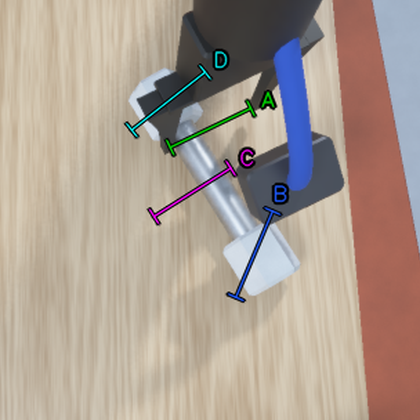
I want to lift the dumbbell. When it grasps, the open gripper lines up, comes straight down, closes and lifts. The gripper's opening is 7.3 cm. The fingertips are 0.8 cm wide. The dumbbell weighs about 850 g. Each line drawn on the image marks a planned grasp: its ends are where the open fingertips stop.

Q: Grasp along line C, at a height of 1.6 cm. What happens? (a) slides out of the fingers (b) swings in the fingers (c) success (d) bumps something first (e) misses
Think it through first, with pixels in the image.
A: Open fingertips: (154, 216) and (230, 168)
Way in: clear.
The fingers overlap it by 1.6 cm from their tips.
Width at the pads: 2.4 cm
Once gripped, the pads press on it head-on.
Weight: about 850 g
Center of mass: (212, 180), 0.2 cm horizontally from the middle of where it's gripped
The pads can hold that.
Answer: c
